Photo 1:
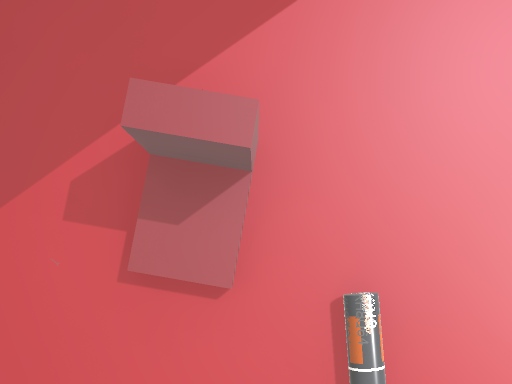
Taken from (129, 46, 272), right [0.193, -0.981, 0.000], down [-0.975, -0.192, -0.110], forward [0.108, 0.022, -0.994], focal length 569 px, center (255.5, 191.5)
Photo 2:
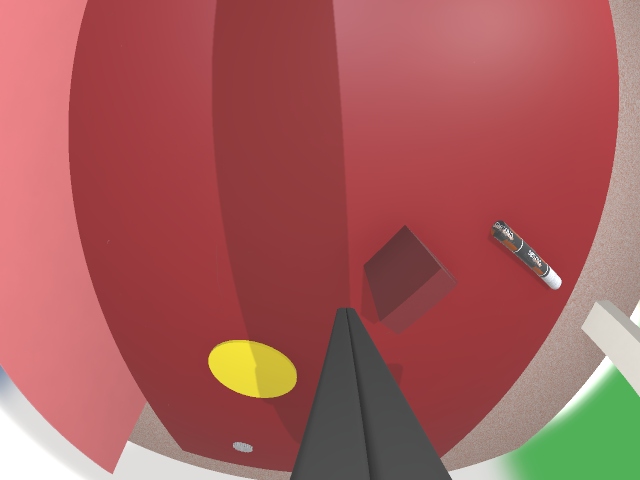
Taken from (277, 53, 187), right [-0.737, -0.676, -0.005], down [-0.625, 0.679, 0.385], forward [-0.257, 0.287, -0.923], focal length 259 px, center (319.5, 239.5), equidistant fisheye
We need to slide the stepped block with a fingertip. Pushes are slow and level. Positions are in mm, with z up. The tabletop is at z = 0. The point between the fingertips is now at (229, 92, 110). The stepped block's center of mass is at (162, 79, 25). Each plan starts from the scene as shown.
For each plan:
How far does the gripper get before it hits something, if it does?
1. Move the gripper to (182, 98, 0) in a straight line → About 87 mm
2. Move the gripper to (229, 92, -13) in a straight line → About 111 mm
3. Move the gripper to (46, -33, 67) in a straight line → All the way
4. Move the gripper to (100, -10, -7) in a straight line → About 69 mm
